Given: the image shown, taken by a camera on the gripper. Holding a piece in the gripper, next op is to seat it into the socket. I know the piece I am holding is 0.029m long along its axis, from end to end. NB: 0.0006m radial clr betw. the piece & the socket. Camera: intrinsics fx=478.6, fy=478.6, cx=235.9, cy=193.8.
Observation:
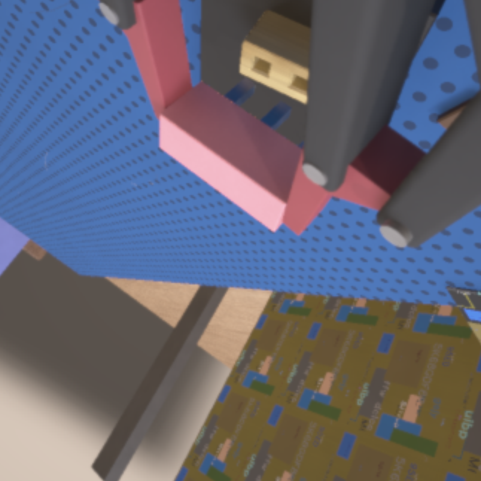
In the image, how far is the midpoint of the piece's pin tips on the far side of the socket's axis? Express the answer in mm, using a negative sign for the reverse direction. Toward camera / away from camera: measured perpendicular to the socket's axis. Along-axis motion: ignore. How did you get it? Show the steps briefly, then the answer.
Leading end at (285, 108), socket at (299, 84)
Gap along the axis ≈ 9.1 mm
Pushed straight in, it lands at (299, 86)
Its miss has a component of 1.1 px to the far side
Scale that way ≈ 2.43 px/mm
Offset = 1.1 / 2.43 = 0.5 mm
Answer: +0.5
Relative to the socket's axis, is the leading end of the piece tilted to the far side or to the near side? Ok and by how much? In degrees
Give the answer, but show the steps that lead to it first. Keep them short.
Leading end at (285, 108)
20 mm back along its center line: (239, 152)
If it were straight, that would be at (250, 163)
The difference has a component of 2.8 px to the near side
At about 2.01 px/mm, that's 2.8 / 2.01 = 1.4 mm
Its rear end leans asin(1.4 / 20) = 4° that way, so its leading end points to the far side
Answer: far side, 4 degrees
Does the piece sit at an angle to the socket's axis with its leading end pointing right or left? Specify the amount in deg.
right, 11 degrees
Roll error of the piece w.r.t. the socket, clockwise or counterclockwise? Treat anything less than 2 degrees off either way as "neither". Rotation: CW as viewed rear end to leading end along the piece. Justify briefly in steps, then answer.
Across its leading end, its midline runs from (244, 82) to (327, 136)
Matched to the socket, that would run from (244, 82) to (327, 136)
So it's rolled about 0°
Answer: neither
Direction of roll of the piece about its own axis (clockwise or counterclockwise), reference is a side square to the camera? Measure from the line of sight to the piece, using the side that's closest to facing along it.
counterclockwise
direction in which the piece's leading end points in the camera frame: [0.61, -0.62, 0.49]
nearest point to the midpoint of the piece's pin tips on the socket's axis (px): (284, 107)
